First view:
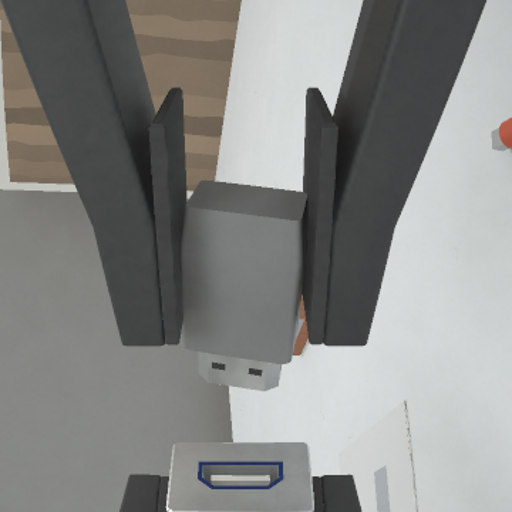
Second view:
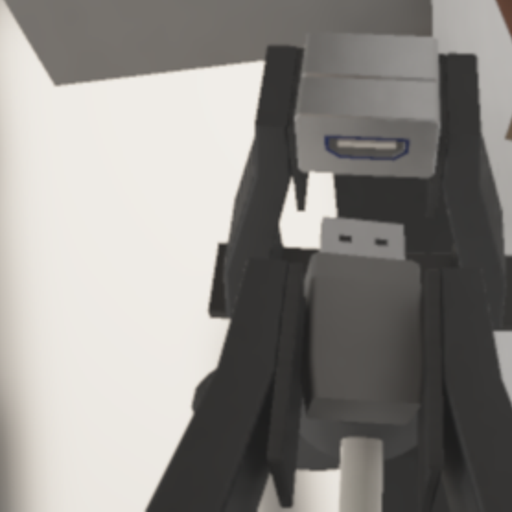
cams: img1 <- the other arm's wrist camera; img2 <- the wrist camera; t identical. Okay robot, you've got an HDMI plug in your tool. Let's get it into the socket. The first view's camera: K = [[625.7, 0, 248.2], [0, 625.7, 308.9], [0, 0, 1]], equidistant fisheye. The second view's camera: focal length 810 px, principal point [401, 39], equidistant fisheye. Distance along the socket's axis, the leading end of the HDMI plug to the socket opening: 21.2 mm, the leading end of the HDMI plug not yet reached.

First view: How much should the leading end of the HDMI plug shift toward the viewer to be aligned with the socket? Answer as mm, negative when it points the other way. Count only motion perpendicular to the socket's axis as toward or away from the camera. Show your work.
The first view: tip at [238, 379], socket at [240, 475]
The second view: tip at [360, 226], socket at [366, 148]
Let g be the gap along the axis, d the offset away from the first view's camera, and s the offset to the right in the first view
s ≈ -0.1 mm
In the first view it looks 16.5 mm out along the axis: 0.63 g + 0.78 d = 16.5
In the second view it looks 13.7 mm out along the axis: 0.77 g - 0.64 d - 0.03 s = 13.7
Solving: g = 21.2 mm, d = 4.1 mm
=> 4.1
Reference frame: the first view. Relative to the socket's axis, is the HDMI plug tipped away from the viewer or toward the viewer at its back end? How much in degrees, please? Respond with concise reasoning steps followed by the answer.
If it were straight, the HDMI plug would be seen about 48° from end-on
It's seen about 48° from end-on
Its back end leans 48 - 48 = 0°
=> 0°
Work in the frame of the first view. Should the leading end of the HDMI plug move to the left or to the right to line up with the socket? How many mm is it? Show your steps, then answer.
Tip at [238, 379], socket at [240, 475]
Gap along the axis ≈ 21.2 mm
Pushed straight in, it lands at [239, 459]
Its miss has a component of 0.6 px to the left
Scale that way ≈ 5.19 px/mm
Offset = 0.6 / 5.19 = 0.1 mm
=> 0.1 mm right
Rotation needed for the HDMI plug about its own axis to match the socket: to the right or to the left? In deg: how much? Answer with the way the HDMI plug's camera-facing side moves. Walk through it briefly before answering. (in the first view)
Across its tip, its midline runs from [199, 372] to [278, 385]
Matched to the socket, that would run from [197, 377] to [279, 380]
So it's rolled about 10° to the left
=> 10° right
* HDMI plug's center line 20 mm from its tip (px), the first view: [243, 282]
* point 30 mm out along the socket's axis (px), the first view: [238, 355]
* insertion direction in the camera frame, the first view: [0.00, 0.81, 0.59]
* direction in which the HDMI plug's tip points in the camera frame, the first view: [-0.05, 0.81, 0.59]
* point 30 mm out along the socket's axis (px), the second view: [359, 282]
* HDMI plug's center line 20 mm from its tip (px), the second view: [361, 329]
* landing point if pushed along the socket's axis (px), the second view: [366, 134]
